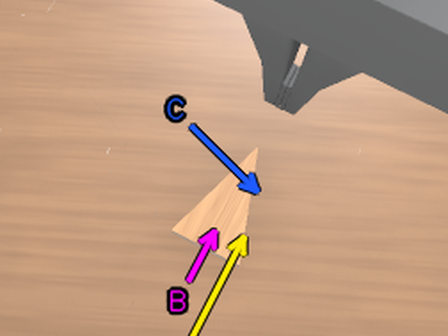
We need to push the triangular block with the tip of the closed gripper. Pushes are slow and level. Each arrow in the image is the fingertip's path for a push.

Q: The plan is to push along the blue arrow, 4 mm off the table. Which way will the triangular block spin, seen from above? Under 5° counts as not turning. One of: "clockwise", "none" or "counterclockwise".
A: clockwise
